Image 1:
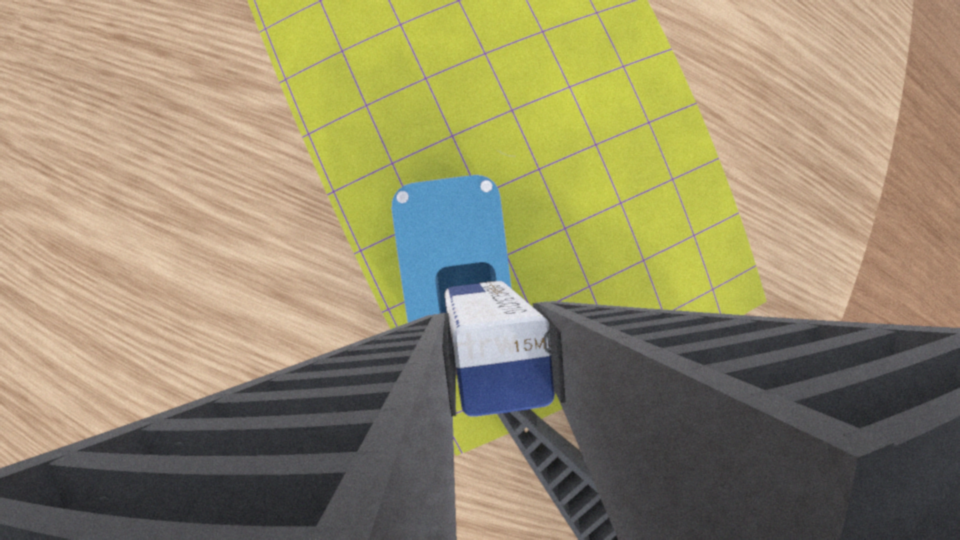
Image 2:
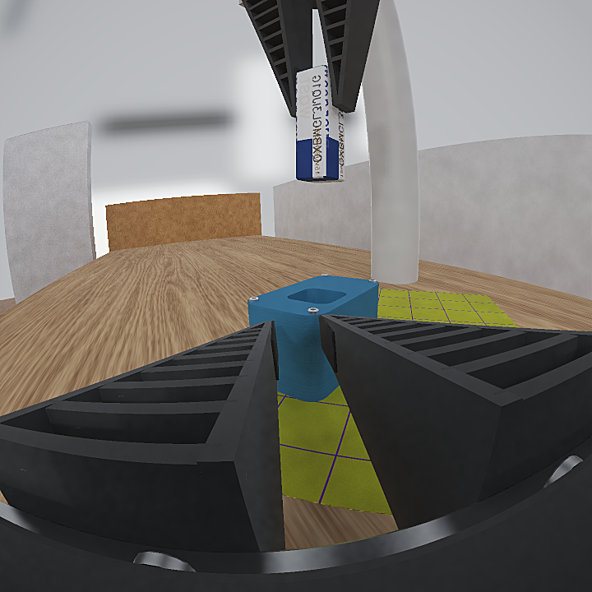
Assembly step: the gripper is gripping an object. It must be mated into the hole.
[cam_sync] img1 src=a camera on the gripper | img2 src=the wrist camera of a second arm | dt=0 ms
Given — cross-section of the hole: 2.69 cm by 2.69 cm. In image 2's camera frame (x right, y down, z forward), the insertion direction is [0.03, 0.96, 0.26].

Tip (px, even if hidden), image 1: [478, 314]
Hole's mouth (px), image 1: [467, 294]
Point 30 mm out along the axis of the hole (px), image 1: [470, 306]
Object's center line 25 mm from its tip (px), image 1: [486, 330]
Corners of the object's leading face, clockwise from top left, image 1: [447, 289], [503, 282], [509, 338], [453, 345]
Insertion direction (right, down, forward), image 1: [-0.06, -0.11, 0.99]
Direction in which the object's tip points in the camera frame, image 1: [-0.09, -0.09, 0.99]
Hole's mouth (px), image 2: [317, 295]
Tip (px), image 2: [320, 180]
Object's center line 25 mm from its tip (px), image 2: [320, 135]
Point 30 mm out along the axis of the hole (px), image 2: [316, 240]
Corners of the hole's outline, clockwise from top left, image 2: [282, 297], [310, 287], [350, 293], [326, 305]
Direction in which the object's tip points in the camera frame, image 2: [0.00, 0.96, 0.27]
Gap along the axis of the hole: 62 mm
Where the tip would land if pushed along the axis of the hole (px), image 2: [323, 294]
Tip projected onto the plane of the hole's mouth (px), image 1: [470, 286]
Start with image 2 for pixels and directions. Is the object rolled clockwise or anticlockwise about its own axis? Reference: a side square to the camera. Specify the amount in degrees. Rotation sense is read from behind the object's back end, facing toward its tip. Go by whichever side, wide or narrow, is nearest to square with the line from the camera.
Clockwise, 32.3°
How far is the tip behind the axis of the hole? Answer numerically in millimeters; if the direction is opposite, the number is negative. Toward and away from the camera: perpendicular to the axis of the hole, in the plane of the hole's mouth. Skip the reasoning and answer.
+2
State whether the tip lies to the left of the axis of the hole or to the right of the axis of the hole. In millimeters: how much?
Right, 3 mm
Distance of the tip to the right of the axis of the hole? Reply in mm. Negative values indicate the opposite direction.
+3
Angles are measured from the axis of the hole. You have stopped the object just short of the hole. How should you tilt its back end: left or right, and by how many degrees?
Left, 2.0°
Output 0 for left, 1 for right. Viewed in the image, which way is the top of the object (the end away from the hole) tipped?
1
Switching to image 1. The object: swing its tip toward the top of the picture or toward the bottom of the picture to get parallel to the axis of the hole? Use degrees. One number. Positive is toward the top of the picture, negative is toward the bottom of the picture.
+1.1
